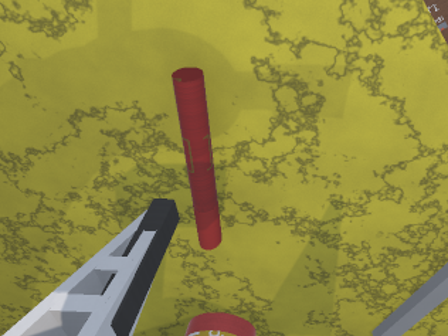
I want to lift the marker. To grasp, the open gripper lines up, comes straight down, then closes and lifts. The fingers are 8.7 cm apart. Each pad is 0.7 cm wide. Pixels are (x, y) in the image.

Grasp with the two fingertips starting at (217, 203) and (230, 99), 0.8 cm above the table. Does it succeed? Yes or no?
No
